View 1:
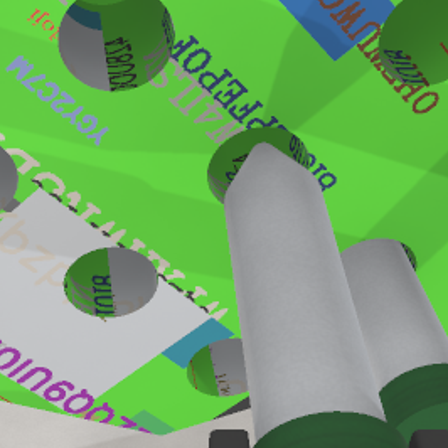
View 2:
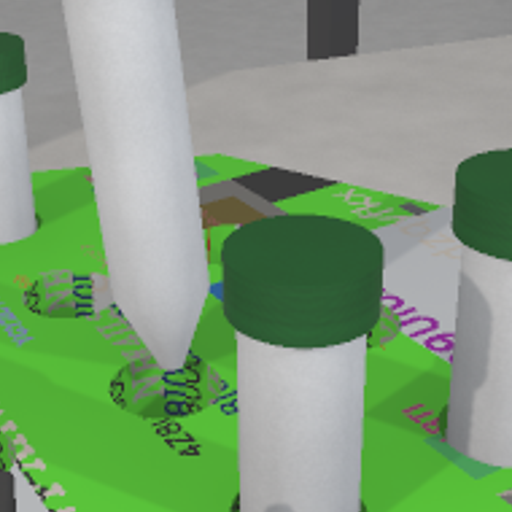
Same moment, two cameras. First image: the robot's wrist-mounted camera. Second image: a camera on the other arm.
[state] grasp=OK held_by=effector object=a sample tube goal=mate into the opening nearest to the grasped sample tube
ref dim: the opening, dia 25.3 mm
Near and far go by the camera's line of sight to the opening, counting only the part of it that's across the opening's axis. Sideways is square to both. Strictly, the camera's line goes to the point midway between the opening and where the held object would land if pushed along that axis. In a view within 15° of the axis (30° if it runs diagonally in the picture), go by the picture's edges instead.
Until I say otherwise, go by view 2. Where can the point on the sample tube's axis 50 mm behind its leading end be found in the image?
(141, 160)
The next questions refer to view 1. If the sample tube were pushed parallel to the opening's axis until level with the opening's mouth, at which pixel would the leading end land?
(261, 148)
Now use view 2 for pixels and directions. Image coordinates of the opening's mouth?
(165, 385)
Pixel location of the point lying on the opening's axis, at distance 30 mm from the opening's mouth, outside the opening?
(158, 267)
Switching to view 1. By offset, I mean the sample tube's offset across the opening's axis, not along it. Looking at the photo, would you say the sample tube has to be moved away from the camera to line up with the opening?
Yes
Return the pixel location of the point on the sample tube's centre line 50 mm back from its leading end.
(292, 296)
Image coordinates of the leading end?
(262, 152)
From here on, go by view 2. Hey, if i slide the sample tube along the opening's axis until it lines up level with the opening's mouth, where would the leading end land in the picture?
(172, 369)
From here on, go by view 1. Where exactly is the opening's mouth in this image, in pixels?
(258, 170)
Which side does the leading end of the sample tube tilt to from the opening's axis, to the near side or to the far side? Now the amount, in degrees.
Far side, 2 deg
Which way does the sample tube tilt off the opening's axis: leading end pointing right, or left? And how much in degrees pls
Right, 5 deg
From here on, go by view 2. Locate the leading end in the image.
(172, 364)
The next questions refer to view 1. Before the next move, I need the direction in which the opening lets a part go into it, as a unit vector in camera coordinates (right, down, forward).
[-0.09, -0.64, 0.77]
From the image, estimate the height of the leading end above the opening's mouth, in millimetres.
2 mm
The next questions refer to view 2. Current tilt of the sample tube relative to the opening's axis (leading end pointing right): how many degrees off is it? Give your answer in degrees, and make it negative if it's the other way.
5
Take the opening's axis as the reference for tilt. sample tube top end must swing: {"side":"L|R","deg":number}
{"side":"R","deg":5}
